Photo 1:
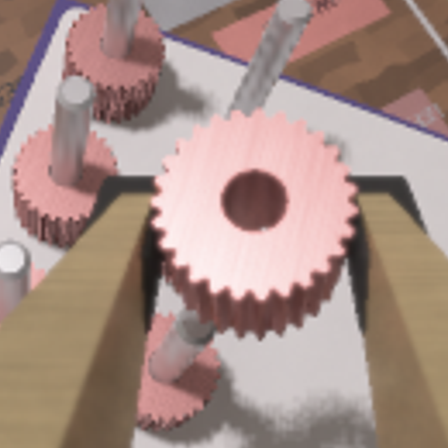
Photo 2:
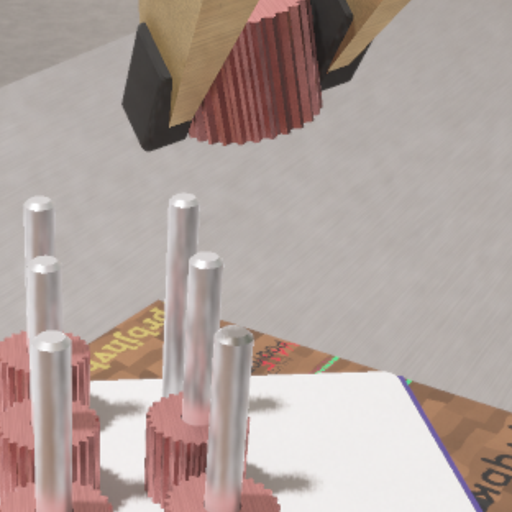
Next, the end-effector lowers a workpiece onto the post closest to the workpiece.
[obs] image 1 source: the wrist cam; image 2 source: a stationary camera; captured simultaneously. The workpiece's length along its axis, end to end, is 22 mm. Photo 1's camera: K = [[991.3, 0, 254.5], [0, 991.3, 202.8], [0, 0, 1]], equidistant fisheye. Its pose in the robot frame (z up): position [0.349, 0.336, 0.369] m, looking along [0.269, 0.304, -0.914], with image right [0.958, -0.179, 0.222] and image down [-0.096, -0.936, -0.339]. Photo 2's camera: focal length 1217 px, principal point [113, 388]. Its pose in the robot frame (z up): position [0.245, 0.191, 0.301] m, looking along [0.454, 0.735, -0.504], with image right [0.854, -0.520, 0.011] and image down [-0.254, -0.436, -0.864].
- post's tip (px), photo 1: [197, 323]
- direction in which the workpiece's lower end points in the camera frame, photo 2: [0.20, 0.81, 0.55]
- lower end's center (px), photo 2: [252, 115]
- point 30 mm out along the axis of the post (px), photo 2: [243, 199]
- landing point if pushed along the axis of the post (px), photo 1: [201, 323]
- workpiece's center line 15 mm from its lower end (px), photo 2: [241, 40]
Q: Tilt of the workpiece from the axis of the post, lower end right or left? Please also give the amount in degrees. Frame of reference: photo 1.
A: right, 13°
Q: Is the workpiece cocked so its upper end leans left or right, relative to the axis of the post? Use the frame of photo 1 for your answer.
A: left
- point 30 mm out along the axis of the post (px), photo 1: [227, 283]
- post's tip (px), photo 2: [234, 331]
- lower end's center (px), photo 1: [254, 254]
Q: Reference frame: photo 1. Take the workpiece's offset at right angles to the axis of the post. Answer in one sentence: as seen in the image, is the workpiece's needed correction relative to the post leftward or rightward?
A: Its needed correction is leftward.
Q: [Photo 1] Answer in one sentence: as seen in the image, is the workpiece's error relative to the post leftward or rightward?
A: Its error is rightward.
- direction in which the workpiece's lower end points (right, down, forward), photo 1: [0.00, 0.37, 0.93]
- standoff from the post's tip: 47.3 mm
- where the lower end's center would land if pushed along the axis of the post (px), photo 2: [237, 330]
